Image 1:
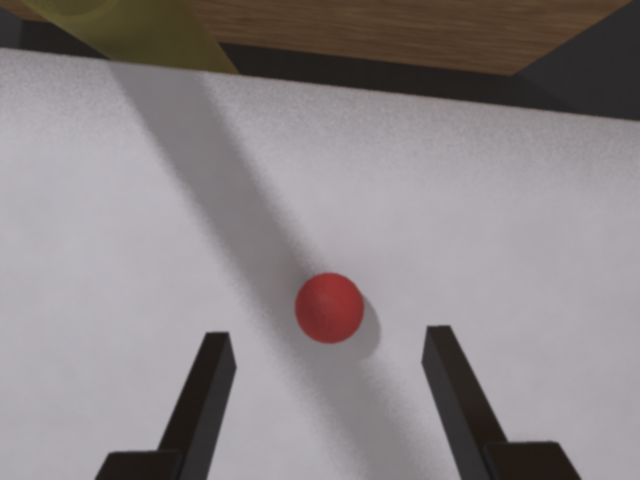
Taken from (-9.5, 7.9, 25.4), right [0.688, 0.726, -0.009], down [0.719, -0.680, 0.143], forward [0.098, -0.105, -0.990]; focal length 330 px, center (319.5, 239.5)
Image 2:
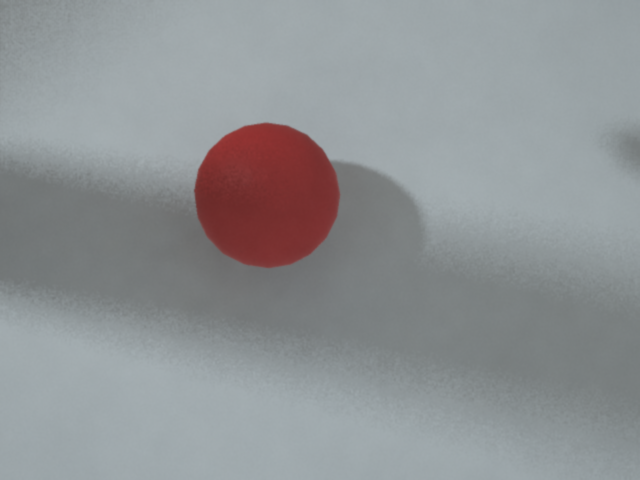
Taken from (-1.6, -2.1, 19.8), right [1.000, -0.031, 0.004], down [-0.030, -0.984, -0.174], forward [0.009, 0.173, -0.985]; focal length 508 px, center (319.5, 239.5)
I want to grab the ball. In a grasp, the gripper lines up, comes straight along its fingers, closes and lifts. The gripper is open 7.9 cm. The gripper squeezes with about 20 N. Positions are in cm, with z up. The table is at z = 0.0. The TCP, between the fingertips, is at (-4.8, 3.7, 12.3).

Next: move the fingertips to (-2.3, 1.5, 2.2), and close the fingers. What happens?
It's held firmly, and lifts cleanly.

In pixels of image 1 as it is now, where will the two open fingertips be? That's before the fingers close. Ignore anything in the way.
(273, 326) and (380, 323)

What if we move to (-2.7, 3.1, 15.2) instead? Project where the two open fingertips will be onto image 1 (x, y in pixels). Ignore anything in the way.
(243, 440) and (476, 434)

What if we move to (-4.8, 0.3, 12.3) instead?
(178, 397) and (361, 393)

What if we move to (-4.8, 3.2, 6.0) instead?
(255, 304) and (385, 300)

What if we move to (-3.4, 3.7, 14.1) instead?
(247, 395) and (461, 389)
